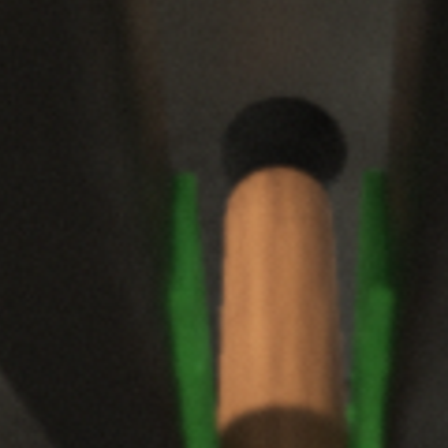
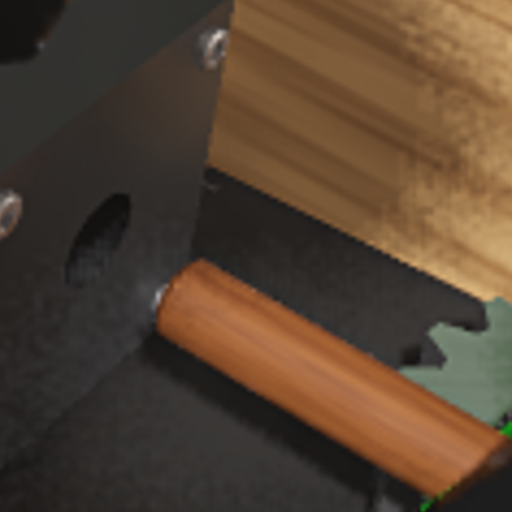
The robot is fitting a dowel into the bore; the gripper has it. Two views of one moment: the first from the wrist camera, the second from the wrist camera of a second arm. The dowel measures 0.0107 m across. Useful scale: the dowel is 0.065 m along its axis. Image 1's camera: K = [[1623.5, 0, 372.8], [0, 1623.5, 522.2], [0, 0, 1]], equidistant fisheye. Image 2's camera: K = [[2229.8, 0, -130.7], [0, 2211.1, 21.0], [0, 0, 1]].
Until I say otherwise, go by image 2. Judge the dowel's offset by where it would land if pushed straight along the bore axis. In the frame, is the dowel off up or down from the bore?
down

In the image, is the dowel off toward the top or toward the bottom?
Bottom
